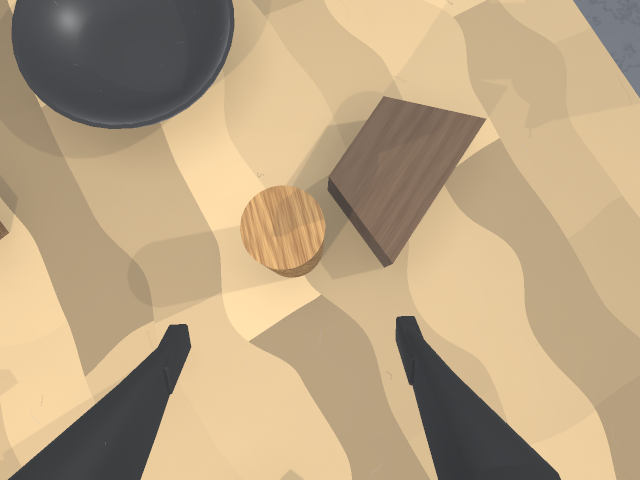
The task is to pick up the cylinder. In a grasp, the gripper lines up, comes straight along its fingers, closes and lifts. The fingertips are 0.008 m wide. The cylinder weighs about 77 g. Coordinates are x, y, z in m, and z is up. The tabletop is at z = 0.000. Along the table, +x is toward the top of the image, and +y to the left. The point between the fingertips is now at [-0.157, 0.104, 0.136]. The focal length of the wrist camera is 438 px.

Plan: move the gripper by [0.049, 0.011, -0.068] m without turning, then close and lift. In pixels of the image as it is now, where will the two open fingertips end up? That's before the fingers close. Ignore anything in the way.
[209, 235] and [352, 230]

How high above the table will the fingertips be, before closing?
0.068 m

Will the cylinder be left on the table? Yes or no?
No

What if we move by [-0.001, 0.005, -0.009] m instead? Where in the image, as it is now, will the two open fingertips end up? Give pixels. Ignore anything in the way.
[183, 337] and [379, 330]

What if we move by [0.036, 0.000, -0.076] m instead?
[231, 260] and [370, 255]

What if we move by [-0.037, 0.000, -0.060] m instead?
[221, 401] and [376, 395]

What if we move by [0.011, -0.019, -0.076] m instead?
[263, 304] and [404, 299]

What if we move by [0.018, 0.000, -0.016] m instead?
[202, 290] and [387, 283]

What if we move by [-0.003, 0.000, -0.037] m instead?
[212, 336] and [381, 330]

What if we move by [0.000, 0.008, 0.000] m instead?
[167, 335] and [373, 328]

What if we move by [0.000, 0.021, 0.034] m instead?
[89, 344] and [345, 335]
